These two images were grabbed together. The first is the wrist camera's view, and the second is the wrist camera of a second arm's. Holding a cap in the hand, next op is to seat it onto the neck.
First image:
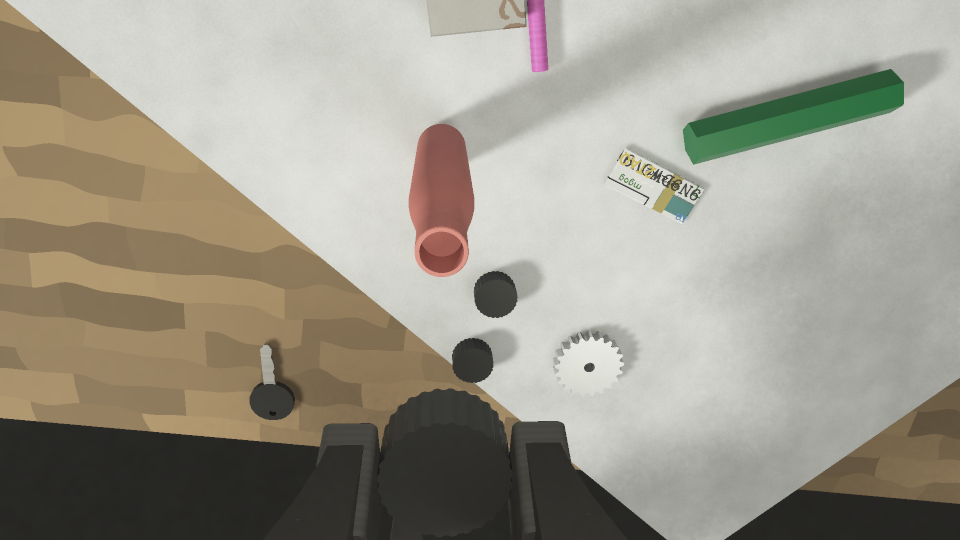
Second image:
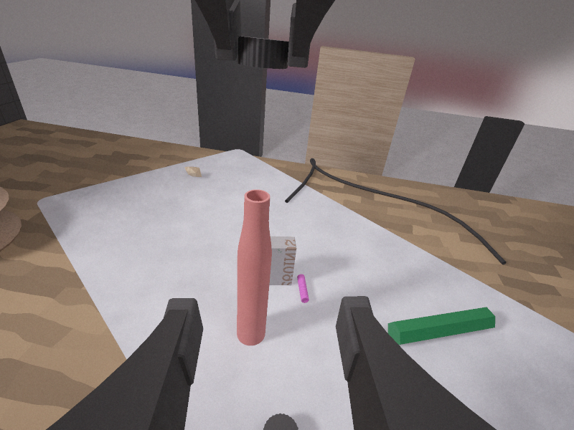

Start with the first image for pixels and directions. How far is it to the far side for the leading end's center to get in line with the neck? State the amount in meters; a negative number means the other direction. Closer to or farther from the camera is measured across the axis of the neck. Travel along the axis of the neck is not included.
-0.008
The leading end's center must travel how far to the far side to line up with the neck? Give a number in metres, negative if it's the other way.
-0.008
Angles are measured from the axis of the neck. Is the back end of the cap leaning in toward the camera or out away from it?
toward
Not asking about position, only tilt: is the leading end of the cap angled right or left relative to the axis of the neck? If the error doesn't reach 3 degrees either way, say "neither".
neither
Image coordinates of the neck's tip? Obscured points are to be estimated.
(441, 252)
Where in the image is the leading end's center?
(444, 443)
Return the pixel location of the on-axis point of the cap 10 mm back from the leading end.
(445, 477)
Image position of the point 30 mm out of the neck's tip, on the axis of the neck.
(441, 298)
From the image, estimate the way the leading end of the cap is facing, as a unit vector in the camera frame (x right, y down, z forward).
[-0.06, -0.32, 0.95]
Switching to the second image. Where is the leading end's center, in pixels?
(262, 65)
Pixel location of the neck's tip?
(257, 195)
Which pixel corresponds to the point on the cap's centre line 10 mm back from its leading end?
(264, 41)
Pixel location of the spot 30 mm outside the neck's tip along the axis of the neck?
(259, 149)
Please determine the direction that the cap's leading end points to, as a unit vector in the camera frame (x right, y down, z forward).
[-0.10, 0.87, 0.48]
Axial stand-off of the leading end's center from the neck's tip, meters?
0.075 m
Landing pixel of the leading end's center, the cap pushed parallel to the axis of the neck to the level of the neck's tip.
(256, 202)
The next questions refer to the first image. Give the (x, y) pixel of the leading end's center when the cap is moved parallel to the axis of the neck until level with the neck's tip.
(443, 276)
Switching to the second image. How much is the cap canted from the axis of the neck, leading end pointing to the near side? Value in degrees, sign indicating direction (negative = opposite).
5
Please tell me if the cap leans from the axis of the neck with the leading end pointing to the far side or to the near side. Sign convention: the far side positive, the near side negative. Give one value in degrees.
-5
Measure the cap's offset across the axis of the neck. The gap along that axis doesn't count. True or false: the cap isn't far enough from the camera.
True
